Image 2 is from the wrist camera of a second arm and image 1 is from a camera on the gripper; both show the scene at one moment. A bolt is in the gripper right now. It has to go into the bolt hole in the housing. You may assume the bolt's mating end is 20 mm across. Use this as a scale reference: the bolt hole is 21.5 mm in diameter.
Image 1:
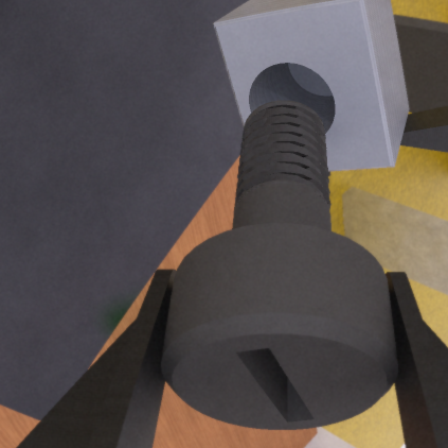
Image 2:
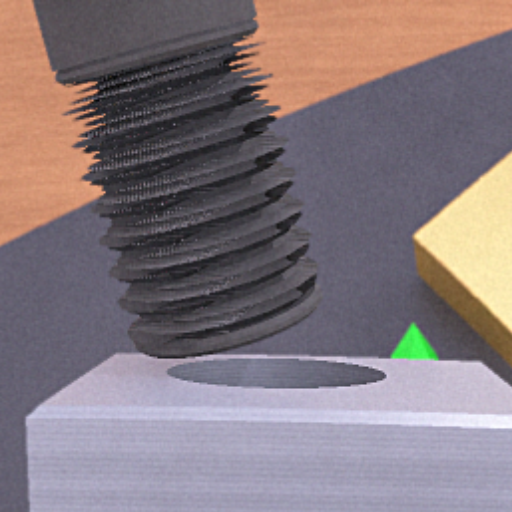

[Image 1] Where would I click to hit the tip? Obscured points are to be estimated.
(284, 132)

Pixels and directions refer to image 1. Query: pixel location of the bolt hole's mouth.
(291, 105)

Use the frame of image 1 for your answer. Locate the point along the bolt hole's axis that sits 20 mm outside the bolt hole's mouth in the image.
(264, 142)

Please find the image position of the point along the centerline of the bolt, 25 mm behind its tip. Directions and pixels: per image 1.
(282, 207)

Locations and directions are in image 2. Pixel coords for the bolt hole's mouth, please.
(276, 371)

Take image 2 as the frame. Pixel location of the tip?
(228, 321)

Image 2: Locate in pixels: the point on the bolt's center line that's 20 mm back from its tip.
(176, 126)

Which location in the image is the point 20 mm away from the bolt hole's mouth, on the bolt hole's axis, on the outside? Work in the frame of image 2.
(281, 166)

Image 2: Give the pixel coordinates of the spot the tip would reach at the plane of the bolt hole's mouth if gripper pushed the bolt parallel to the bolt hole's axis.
(228, 368)

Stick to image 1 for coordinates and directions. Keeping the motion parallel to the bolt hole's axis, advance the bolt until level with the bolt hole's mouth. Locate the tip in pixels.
(289, 124)

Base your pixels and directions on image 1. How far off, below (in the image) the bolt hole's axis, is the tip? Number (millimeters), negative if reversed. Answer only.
5.1

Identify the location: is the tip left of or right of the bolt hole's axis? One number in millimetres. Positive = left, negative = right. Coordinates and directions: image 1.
0.5

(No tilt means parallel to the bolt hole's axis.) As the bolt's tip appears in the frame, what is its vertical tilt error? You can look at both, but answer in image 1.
Tip tilted up

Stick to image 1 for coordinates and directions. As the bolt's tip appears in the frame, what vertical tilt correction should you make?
Tip tilted down

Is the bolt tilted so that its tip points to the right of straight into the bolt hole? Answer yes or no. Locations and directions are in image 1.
no

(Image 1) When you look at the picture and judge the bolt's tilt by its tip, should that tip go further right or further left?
The tip should go further right.

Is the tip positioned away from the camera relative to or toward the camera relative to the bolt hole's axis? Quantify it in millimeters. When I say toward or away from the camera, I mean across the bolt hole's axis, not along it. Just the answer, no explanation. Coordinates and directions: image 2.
1.9 mm away

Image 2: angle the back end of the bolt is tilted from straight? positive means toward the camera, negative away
+12°

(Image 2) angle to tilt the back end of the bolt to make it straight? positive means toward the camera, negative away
-12°
